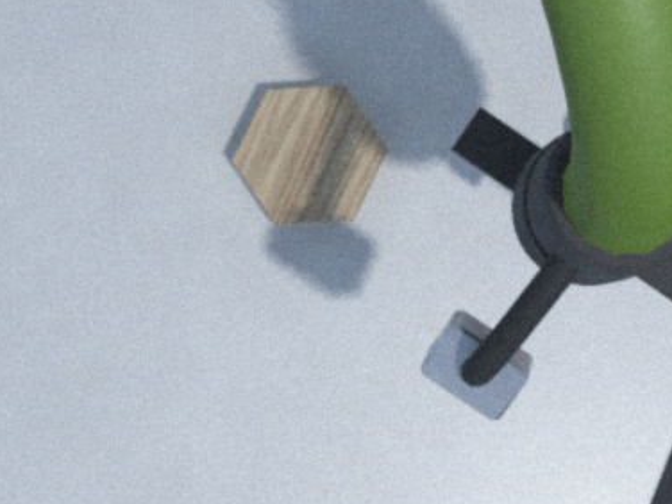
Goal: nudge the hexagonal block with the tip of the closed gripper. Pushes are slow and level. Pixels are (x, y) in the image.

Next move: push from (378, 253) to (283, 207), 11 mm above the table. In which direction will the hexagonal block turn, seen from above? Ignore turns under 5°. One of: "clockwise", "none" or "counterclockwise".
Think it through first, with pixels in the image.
In the image, it goes mostly left.
The center of mass is at (310, 155).
The push's line passes below the center of mass.
Pushing left, below the center of mass, turns it clockwise.
Answer: clockwise
